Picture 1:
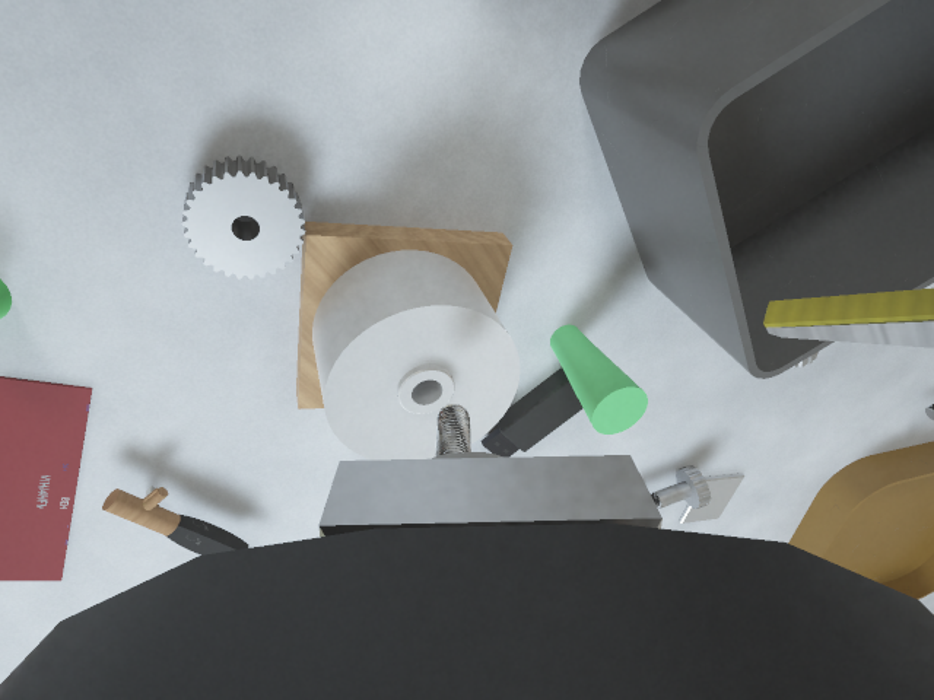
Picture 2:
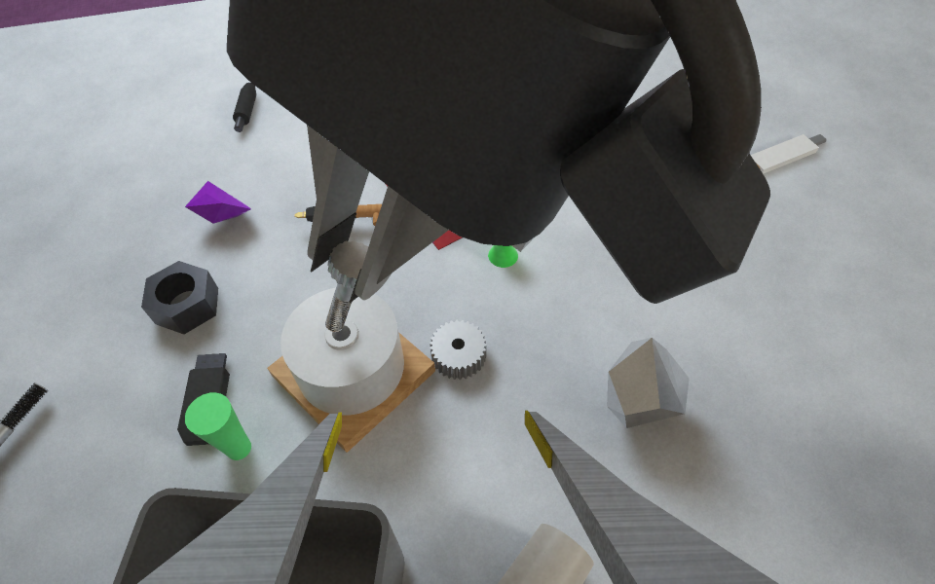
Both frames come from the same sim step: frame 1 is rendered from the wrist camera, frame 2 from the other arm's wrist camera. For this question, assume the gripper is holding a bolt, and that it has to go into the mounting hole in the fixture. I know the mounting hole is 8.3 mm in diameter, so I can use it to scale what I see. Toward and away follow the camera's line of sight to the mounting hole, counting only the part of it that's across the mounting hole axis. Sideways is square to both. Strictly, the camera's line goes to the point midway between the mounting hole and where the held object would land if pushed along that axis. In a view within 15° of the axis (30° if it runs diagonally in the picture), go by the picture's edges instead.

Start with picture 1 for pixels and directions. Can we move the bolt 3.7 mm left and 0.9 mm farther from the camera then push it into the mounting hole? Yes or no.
No. Tilt the bolt's back end 11.0° right and 18.6° farther from the camera, pivoting on its tip. Then make that move, and push it straight in.
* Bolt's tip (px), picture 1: (453, 417)
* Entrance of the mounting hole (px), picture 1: (427, 392)
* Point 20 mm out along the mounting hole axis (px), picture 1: (448, 446)
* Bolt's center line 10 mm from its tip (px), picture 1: (453, 438)
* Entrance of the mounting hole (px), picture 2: (341, 333)
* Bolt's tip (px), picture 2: (334, 325)
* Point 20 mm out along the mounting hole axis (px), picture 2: (332, 308)
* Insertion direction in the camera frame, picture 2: [0.02, 0.57, 0.82]
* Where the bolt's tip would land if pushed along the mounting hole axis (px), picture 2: (339, 340)
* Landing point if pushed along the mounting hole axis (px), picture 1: (439, 384)
